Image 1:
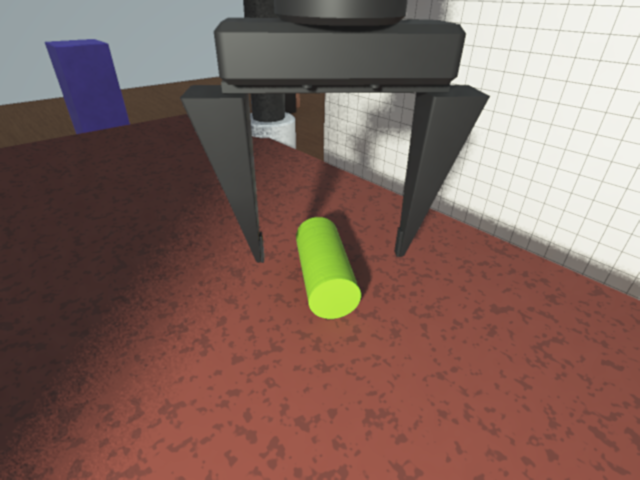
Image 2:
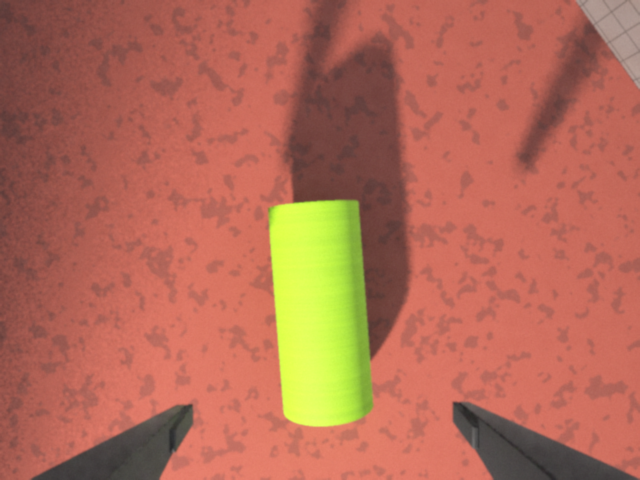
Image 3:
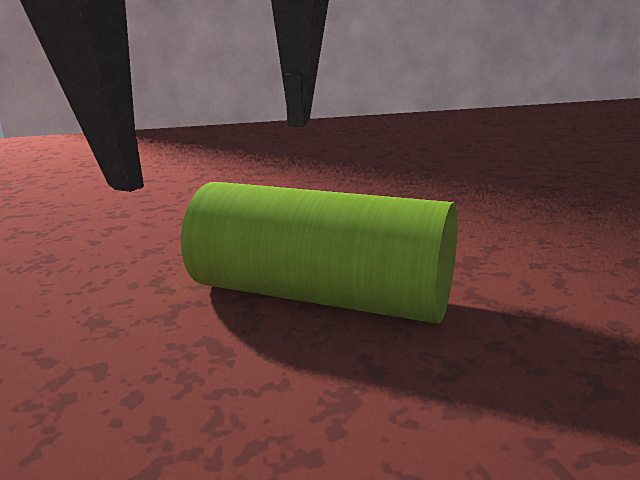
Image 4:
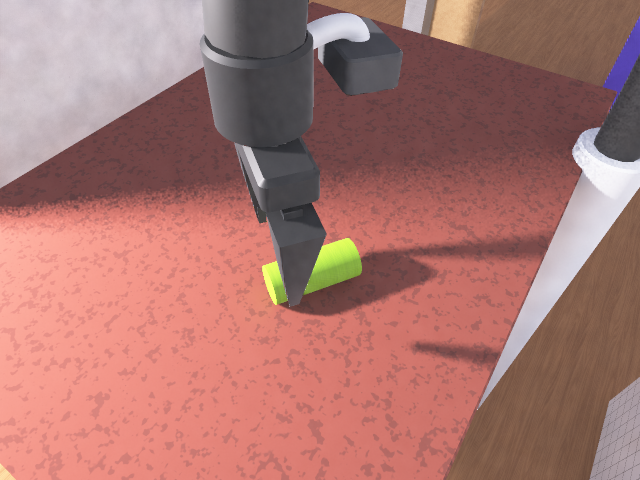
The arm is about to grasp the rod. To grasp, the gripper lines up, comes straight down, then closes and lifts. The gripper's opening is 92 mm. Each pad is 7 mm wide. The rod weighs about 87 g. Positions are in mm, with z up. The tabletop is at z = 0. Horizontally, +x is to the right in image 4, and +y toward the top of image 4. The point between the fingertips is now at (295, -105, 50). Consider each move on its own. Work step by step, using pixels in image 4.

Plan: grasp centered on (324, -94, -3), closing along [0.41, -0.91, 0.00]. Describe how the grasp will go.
Open fingertips: (292, 251) and (329, 322)
Their height above the table: -3 mm
Way in: a finger hits the table at (333, 321).
Answer: A finger hits the table on the way in.

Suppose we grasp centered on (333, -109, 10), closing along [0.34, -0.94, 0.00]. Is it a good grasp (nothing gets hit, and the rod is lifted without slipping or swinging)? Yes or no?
Open fingertips: (303, 253) and (336, 330)
Their height above the table: 10 mm
Way in: clear.
The fingers overlap it by 28 mm from their tips.
Width at the pads: 37 mm
Once gripped, the pads press on it head-on.
Weight: about 87 g
Center of mass: (312, 270), 1 mm horizontally from the middle of where it's gripped
The pads can hold that.
Answer: Yes

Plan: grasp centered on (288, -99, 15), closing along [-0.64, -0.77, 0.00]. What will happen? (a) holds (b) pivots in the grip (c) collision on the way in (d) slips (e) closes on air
Open fingertips: (235, 309) and (303, 248)
Their height above the table: 15 mm
Way in: clear.
The fingers overlap it by 23 mm from their tips.
They meet a corner or a slope.
That's too steep for friction to hold.
Answer: d
